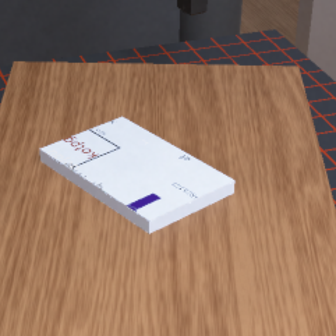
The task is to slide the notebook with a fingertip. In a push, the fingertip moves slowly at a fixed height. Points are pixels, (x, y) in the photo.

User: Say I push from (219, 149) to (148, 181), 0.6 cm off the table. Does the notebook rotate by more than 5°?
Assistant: Yes.
